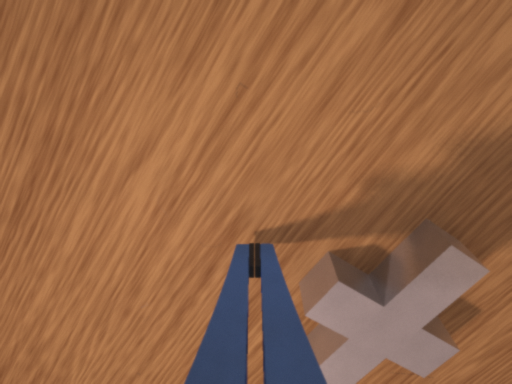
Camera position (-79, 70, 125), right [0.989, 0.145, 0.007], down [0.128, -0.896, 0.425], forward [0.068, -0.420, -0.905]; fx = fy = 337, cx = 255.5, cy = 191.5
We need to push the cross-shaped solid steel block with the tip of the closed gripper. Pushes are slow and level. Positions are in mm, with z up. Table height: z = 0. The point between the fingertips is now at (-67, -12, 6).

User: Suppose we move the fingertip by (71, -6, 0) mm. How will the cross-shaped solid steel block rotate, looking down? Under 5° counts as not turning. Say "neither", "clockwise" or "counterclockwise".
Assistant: clockwise
